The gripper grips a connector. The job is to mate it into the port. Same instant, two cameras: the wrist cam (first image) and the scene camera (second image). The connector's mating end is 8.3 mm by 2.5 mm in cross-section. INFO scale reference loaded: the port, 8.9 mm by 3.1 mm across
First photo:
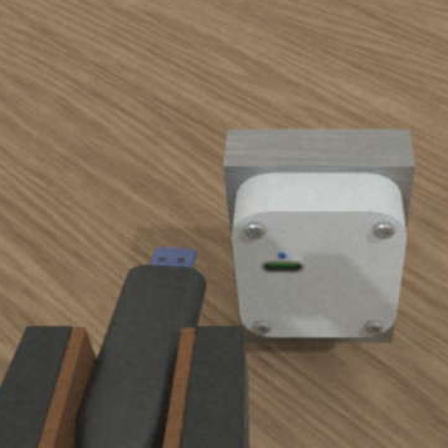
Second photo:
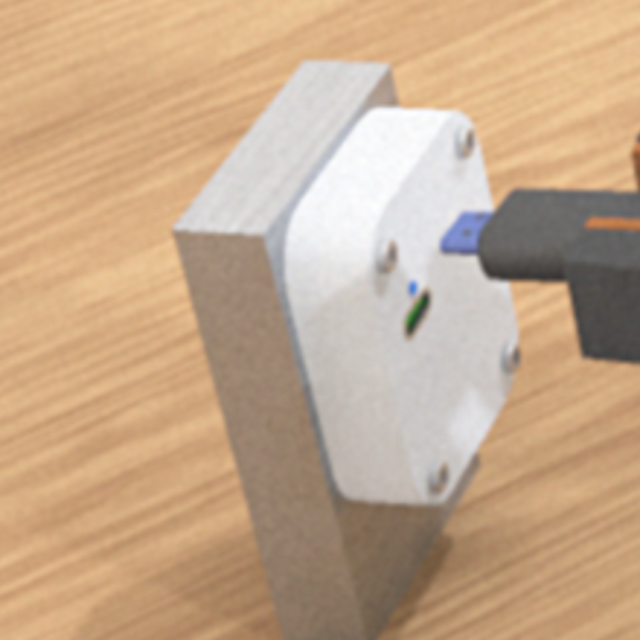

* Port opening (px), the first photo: [282, 266]
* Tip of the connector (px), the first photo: [175, 251]
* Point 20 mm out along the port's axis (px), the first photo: [280, 340]
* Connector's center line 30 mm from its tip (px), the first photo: [135, 388]
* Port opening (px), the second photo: [417, 313]
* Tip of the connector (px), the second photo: [452, 232]
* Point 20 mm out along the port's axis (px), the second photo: [553, 321]
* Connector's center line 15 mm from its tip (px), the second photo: [558, 235]
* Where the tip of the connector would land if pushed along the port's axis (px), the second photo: [321, 225]
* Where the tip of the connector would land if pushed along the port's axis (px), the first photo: [187, 184]
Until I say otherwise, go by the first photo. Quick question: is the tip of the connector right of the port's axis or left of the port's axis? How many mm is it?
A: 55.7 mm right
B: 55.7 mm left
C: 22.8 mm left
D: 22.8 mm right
C
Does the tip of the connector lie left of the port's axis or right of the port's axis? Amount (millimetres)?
Left, 22.8 mm
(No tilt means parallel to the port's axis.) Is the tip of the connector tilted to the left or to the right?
The tip is tilted to the right.
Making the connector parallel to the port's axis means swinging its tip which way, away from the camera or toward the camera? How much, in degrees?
Toward, 3.4°
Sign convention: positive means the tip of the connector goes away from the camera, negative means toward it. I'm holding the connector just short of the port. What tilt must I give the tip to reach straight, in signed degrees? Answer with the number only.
-3.4
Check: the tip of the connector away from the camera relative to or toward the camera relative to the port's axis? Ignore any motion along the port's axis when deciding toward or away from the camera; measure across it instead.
Toward
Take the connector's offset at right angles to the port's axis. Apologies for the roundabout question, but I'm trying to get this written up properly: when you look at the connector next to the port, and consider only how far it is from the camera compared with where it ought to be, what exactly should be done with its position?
Move it farther from the camera
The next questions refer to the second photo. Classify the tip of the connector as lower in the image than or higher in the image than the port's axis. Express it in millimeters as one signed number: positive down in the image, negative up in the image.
-11.0
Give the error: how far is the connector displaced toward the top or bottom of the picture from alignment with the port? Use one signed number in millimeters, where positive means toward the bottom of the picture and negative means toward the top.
-11.0 mm
